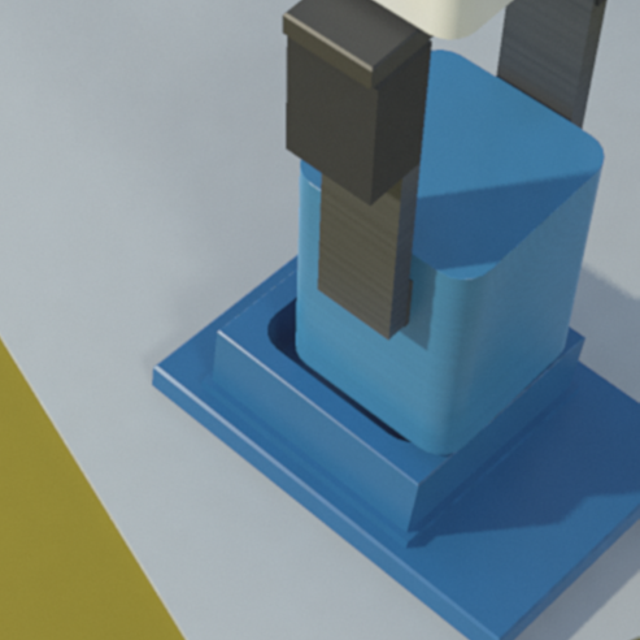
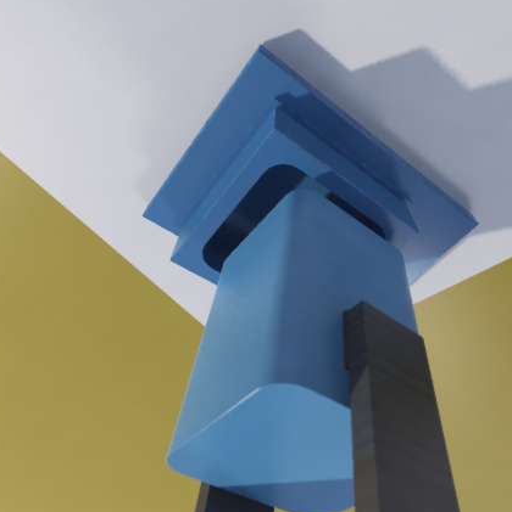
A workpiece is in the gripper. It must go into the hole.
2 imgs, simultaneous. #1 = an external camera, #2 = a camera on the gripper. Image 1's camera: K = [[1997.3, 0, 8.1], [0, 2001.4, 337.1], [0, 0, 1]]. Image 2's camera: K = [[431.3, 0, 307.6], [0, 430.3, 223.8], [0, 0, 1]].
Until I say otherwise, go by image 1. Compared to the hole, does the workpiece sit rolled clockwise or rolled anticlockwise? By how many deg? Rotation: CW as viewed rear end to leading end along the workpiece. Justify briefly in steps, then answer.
Across its leading end, its midline runs from (351, 286) to (512, 400)
Matched to the hole, that would run from (351, 286) to (512, 400)
So it's rolled about 0°
So: 0°
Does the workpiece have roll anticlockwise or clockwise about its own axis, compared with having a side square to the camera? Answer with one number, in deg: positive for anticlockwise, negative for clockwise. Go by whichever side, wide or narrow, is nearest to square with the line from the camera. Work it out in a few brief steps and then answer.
Across its leading end, its midline runs from (351, 286) to (512, 400)
Square to the camera, that would run from (326, 330) to (535, 353)
So it's rolled about 35° clockwise
So: -35
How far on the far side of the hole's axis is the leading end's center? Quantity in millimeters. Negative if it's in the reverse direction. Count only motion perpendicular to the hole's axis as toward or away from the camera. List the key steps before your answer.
Image 1: leading end at (429, 341), hole at (401, 333)
Image 2: leading end at (311, 264), hole at (293, 247)
Let g be the gap along the axis, d the offset away from image 1's camera, and s the offset to the right in image 1
s ≈ 7.6 mm
In image 1 it looks -0.5 mm out along the axis: 0.64 g + 0.77 d - 0.01 s = -0.5
In image 2 it looks 6.6 mm out along the axis: 0.59 g - 0.8 d + 0.12 s = 6.6
Solving: g = 4.2 mm, d = -4.0 mm
So: -4.0
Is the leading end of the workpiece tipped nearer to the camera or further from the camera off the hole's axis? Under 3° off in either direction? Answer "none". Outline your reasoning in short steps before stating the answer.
If it were straight, the workpiece would be seen about 40° from end-on
It's seen about 35° from end-on
Its rear end leans 40 - 35 = 5° nearer to the camera, so its leading end points further from the camera
So: Further
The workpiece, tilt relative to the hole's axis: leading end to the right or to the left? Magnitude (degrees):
Right, 4°
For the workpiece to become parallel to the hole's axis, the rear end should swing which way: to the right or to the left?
Right
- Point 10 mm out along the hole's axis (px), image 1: (406, 309)
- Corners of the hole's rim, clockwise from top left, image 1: (253, 331), (388, 223), (549, 336), (414, 454)
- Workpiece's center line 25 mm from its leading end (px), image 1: (436, 284)
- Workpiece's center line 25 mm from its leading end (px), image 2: (309, 314)
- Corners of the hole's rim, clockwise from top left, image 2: (278, 154), (394, 236), (304, 319), (193, 258)
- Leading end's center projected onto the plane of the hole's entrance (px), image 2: (311, 257)
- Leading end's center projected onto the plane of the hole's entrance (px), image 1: (427, 351)
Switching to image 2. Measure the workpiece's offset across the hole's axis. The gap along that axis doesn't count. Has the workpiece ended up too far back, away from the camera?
Yes
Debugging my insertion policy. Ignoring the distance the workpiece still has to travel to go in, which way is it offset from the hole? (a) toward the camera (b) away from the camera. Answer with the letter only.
b
